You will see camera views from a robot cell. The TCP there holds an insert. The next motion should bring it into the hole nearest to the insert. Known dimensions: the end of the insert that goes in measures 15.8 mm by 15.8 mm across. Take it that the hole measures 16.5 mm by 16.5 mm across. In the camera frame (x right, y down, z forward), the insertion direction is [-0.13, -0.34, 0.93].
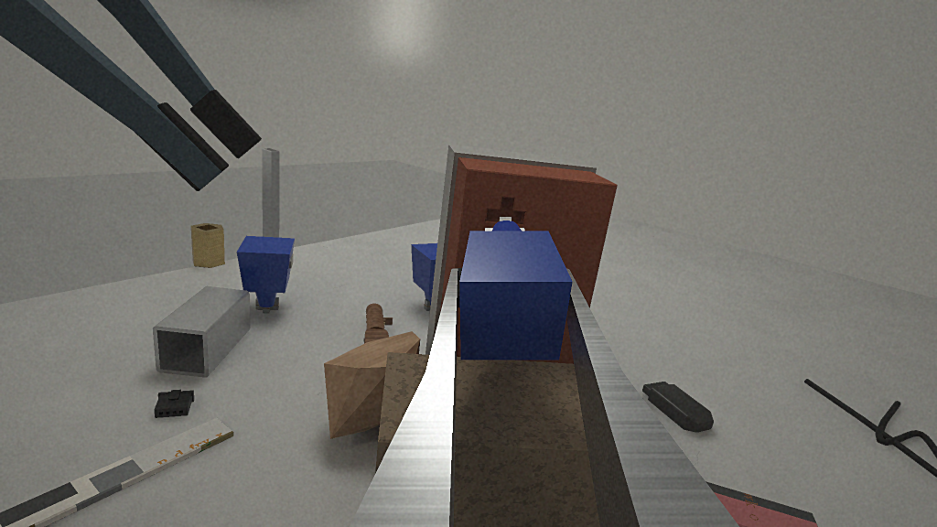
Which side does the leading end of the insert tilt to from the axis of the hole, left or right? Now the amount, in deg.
7° right
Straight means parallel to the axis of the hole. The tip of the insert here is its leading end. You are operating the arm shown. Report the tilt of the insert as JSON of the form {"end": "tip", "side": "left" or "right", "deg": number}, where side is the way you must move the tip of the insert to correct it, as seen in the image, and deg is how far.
{"end": "tip", "side": "left", "deg": 7}
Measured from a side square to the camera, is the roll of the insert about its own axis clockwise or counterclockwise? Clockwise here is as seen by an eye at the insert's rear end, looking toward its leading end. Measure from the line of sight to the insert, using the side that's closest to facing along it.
Clockwise
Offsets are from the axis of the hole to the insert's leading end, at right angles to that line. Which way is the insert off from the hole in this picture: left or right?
left
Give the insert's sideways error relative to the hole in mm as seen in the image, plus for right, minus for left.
-3 mm
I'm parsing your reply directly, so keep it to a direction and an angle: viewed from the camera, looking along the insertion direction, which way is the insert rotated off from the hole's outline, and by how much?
counterclockwise 9°
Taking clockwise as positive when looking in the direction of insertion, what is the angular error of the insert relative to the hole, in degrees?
-9°
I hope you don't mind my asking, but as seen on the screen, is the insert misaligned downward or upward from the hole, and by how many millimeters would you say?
Downward, 3 mm
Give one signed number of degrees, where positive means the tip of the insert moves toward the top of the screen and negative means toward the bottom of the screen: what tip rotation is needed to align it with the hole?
-19
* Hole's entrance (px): (505, 217)
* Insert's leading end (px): (504, 232)
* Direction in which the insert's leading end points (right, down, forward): [0.00, -0.63, 0.77]
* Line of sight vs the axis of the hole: 19°
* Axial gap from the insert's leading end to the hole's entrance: 13 mm
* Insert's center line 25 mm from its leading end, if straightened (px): (517, 252)
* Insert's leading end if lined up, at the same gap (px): (512, 225)
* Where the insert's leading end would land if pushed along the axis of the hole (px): (498, 223)
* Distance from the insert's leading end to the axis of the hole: 4 mm
